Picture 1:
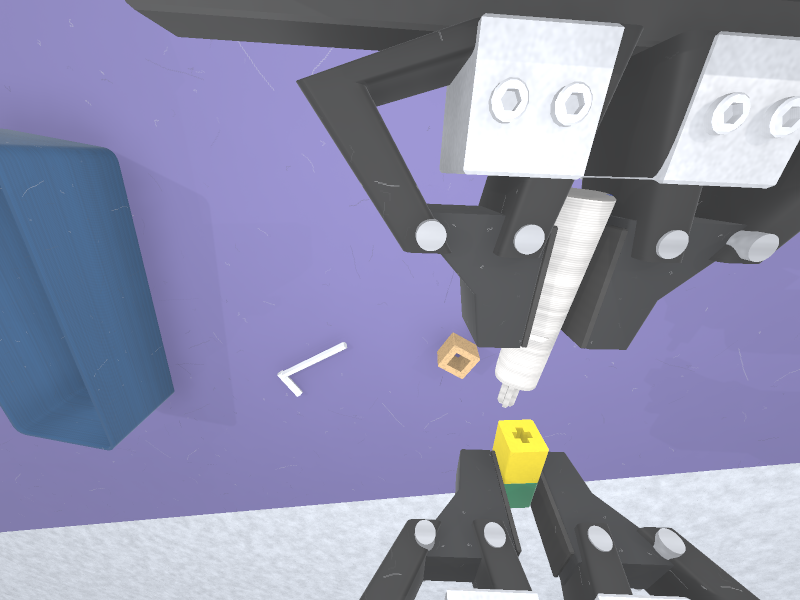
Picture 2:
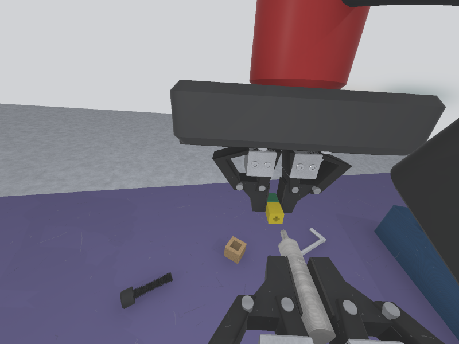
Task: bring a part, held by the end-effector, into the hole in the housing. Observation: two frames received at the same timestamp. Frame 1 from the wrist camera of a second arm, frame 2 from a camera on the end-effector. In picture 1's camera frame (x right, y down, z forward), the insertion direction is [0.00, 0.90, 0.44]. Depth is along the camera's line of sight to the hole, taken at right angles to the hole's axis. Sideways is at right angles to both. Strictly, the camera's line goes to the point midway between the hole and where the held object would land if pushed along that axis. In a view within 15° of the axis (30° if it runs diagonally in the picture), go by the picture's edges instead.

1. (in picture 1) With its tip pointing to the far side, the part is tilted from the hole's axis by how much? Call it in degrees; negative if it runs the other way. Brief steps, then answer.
If it were straight, the part would be seen about 47° from end-on
It's seen about 44° from end-on
Its rear end leans 47 - 44 = 3° to the near side, so its tip points to the far side
=> +3
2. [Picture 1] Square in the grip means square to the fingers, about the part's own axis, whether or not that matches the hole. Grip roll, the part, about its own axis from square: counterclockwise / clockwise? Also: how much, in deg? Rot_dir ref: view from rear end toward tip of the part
Clockwise, 26°
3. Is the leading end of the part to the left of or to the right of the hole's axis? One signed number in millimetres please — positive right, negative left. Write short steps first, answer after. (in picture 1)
Tip at [504, 403], hole at [522, 435]
Gap along the axis ≈ 5.9 mm
Pushed straight in, it lands at [501, 419]
Its miss has a component of 24.5 px left
Scale that way ≈ 4.12 px/mm
Offset = 24.5 / 4.12 = 5.9 mm
=> -5.9
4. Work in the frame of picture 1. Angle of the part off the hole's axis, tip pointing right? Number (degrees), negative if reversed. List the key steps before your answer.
Tip at [504, 403]
50 mm back along its center line: [572, 219]
If it were straight, that would be at [546, 212]
The difference has a component of 28.0 px right
At about 5.98 px/mm, that's 28.0 / 5.98 = 4.7 mm
Its rear end leans asin(4.7 / 50) = 5° that way, so its tip points left
=> -5
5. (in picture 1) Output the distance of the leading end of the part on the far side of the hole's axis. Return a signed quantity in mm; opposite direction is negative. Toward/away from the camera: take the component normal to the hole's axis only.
+2.7
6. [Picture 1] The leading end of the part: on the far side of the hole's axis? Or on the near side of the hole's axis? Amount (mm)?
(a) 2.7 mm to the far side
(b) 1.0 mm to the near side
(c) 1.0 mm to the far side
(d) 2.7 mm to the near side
a
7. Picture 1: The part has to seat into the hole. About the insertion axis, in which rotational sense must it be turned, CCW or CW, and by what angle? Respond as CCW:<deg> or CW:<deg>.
CCW:26
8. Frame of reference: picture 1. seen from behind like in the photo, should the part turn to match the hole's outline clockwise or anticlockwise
anticlockwise
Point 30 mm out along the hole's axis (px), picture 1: [548, 339]
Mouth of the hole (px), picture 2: [276, 219]
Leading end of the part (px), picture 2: [282, 231]
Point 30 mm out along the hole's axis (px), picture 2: [290, 260]
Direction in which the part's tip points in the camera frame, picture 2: [0.05, -0.38, 0.92]
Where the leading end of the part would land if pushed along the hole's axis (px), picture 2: [280, 224]
